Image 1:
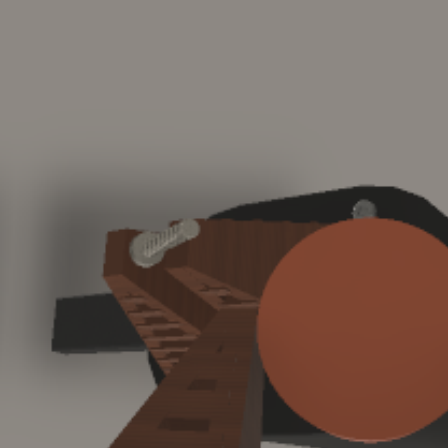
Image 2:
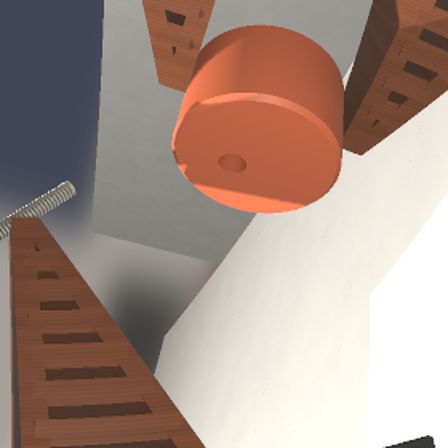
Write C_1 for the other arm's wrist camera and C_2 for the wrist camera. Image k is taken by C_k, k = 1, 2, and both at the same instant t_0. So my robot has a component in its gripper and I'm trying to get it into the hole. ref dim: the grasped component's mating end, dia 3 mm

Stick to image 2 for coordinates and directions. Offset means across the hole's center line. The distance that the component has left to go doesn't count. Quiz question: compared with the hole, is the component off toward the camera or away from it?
Away from it
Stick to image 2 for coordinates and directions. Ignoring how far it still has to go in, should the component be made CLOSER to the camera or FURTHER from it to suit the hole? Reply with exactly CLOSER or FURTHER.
CLOSER
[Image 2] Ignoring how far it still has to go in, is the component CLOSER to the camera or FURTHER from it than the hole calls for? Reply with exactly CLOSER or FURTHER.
FURTHER
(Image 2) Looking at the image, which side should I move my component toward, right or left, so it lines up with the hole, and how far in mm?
Right, 24 mm
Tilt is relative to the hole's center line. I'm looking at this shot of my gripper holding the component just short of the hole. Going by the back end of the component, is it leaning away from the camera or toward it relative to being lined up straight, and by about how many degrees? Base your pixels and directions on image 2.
Away from the camera, 3.1°
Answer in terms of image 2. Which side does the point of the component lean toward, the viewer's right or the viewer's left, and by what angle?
The viewer's right, 33.4°
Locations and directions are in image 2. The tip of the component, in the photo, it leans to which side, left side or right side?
right
